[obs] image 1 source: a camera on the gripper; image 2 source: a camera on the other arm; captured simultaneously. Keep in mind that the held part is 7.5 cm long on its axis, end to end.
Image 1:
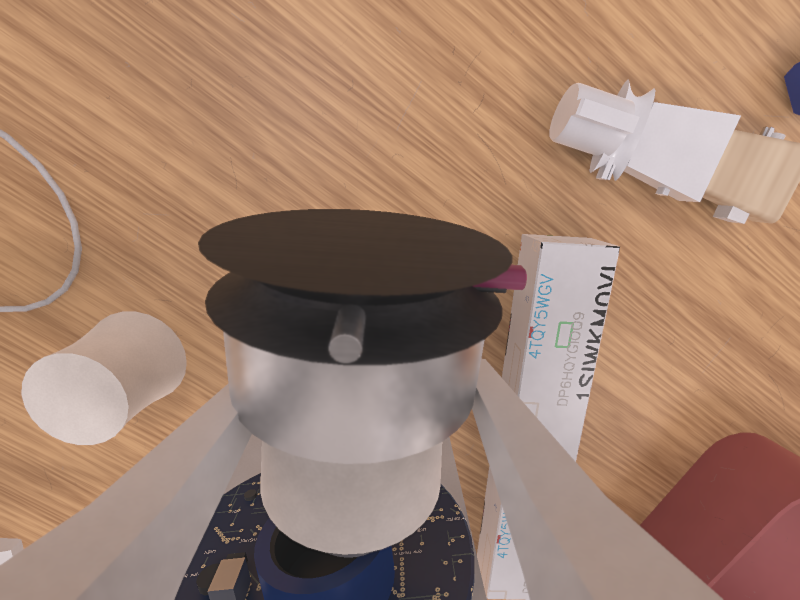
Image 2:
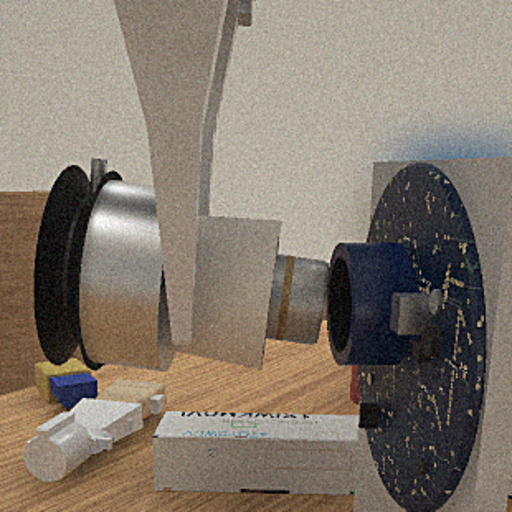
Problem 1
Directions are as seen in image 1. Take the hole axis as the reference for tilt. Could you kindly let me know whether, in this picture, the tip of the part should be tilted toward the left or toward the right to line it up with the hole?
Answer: The tip should be tilted toward the right.
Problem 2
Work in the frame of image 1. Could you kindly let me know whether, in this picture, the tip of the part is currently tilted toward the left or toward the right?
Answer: The tip is tilted toward the left.
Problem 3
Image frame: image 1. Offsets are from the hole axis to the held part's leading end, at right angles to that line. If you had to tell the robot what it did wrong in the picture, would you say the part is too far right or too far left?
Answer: I'd say it's too far right.
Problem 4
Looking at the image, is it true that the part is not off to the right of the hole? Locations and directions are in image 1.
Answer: No
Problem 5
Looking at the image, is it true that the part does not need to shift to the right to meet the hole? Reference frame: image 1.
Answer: Yes
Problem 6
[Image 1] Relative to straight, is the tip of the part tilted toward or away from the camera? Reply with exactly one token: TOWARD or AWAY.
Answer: AWAY
